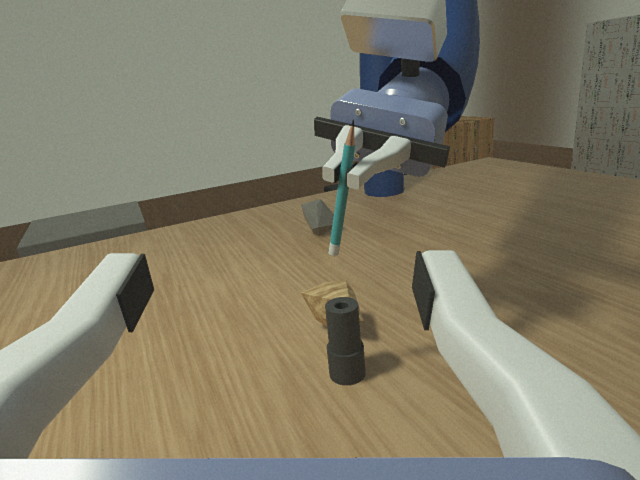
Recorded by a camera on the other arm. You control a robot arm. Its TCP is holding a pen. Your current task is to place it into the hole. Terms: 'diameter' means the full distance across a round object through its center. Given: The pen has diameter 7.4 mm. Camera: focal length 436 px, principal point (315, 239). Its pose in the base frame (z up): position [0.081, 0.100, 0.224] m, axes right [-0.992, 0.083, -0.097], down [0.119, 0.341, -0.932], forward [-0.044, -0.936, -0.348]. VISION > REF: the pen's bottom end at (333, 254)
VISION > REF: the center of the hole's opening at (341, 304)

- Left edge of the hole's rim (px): (334, 305)
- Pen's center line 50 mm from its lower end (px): (343, 188)
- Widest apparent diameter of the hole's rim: 14 px
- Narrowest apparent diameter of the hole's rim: 7 px
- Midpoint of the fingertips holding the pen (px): (340, 177)
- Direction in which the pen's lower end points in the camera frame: [-0.11, 0.89, 0.44]
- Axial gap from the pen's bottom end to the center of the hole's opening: 41.4 mm
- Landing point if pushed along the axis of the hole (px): (338, 305)
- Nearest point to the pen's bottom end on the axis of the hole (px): (337, 253)
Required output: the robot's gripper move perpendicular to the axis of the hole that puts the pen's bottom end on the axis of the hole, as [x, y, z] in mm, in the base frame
[-2.7, 0.0, 0.0]
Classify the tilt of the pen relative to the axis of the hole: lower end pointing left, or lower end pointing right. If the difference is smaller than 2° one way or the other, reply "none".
Left
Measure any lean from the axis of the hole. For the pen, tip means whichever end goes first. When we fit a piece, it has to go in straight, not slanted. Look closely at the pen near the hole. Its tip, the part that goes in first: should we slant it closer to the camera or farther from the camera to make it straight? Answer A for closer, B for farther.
A
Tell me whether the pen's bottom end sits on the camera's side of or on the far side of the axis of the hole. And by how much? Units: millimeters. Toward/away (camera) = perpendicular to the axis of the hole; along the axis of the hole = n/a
Camera's side, 0.3 mm
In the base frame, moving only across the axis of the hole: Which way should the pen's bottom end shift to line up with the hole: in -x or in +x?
-x
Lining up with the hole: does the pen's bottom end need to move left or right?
Right
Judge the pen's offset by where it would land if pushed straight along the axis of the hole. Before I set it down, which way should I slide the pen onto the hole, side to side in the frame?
Right
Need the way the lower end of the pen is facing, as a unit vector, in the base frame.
[0.20, -0.12, -0.97]
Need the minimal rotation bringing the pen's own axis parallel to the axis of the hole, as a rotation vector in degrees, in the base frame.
[7, 11, 0]
